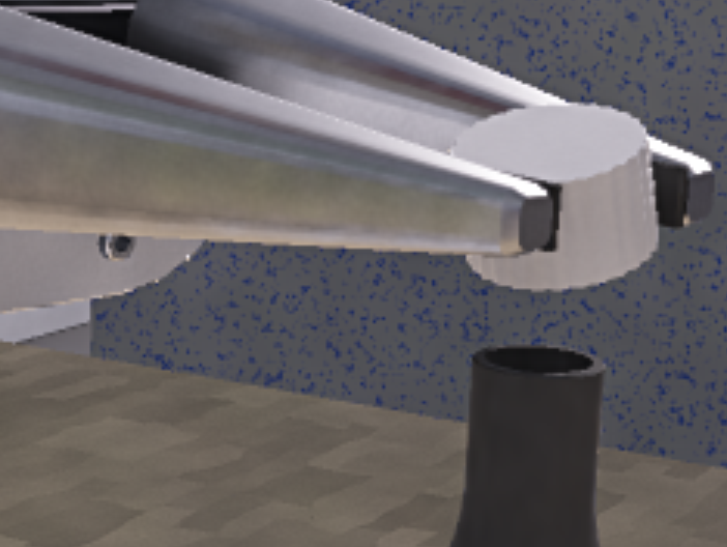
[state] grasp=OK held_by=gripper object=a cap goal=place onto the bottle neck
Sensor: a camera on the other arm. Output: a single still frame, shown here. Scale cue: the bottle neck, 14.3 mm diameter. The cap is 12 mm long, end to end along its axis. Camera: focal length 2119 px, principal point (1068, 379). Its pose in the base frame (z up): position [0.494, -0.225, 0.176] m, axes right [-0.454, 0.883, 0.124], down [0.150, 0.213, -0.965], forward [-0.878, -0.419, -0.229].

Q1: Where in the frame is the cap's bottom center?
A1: (563, 245)
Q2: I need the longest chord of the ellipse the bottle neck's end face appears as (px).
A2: 133
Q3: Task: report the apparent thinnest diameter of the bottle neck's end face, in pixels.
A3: 31
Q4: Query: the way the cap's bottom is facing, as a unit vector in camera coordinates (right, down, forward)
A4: [0.00, 0.86, 0.52]
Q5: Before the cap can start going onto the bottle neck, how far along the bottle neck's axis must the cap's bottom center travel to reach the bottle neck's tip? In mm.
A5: 13.0 mm
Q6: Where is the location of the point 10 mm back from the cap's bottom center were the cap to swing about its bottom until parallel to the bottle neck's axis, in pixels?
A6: (569, 154)
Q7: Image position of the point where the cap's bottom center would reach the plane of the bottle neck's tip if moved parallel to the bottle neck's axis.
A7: (555, 361)
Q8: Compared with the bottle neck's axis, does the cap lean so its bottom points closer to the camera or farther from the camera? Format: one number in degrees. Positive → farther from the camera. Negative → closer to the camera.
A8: 16
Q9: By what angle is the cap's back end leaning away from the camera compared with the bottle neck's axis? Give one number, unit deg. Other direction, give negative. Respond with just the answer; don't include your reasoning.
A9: -16
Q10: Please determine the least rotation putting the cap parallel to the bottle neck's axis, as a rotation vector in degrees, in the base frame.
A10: [2, -19, 0]
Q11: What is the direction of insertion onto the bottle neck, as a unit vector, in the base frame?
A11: [0.00, 0.00, -1.00]
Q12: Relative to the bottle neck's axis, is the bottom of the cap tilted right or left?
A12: Right
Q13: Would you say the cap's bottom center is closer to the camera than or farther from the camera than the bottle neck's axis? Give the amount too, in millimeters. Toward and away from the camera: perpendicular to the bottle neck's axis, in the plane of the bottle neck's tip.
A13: 0.4 mm closer
